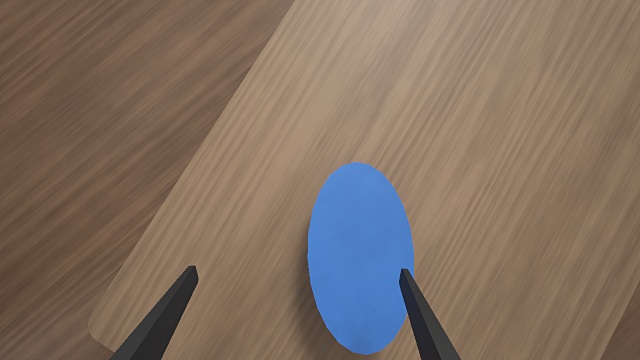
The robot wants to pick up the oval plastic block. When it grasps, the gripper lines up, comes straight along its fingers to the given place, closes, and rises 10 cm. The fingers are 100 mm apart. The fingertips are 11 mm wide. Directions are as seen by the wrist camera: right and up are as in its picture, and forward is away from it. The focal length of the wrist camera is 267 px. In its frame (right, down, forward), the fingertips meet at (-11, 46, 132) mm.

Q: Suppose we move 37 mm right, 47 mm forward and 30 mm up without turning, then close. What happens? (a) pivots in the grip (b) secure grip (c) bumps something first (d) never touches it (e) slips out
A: b
